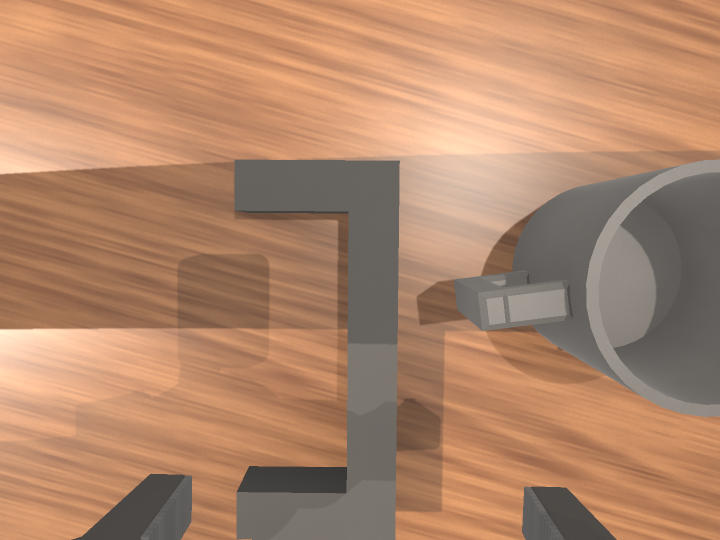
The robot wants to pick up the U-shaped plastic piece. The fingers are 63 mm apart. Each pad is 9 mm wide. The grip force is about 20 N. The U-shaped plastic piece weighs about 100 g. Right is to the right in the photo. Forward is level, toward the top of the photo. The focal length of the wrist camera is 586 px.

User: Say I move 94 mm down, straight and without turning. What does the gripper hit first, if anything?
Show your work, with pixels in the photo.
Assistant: Path of the gripper's tip: [357, 503] to [360, 379]
Height above the table: 140 mm to 46 mm
Nothing is in the way.
Answer: Nothing
